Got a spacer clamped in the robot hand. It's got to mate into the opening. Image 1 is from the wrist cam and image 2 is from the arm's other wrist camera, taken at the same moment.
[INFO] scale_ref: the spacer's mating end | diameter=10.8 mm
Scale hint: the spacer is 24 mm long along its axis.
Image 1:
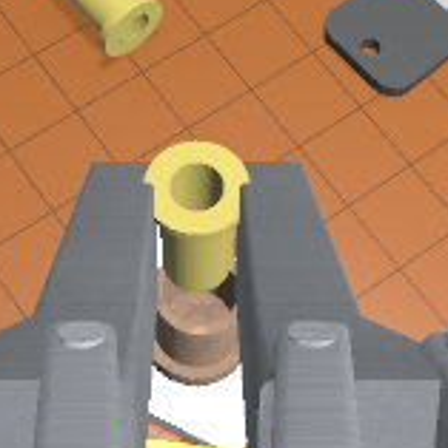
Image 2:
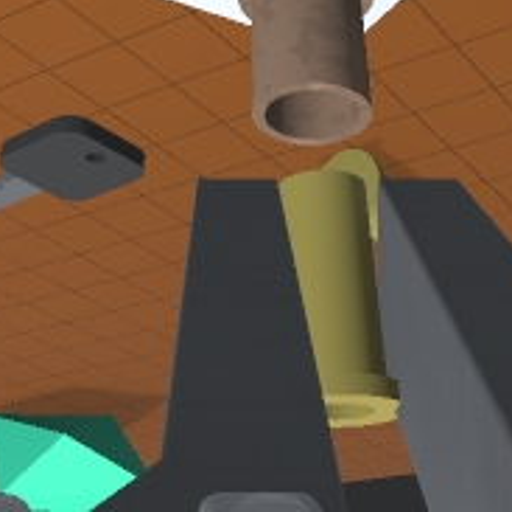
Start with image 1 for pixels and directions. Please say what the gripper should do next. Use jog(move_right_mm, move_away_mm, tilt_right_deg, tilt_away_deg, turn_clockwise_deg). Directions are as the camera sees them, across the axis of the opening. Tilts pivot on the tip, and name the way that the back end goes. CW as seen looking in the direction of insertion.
jog(1.0, -1.6, 2, -3, 0)
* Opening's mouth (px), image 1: (200, 289)
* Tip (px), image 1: (196, 260)
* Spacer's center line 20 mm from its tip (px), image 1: (196, 200)
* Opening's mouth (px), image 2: (312, 115)
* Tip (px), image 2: (321, 188)
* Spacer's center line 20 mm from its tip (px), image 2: (336, 368)
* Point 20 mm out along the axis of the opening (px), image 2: (320, 275)
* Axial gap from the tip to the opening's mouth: 8.9 mm
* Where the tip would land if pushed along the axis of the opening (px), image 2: (317, 122)
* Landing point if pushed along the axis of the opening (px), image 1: (195, 279)
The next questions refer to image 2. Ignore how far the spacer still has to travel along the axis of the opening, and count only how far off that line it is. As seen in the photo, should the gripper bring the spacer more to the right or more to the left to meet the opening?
It should bring it more to the left.
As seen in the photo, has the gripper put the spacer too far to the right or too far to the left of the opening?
It has put it too far to the right.
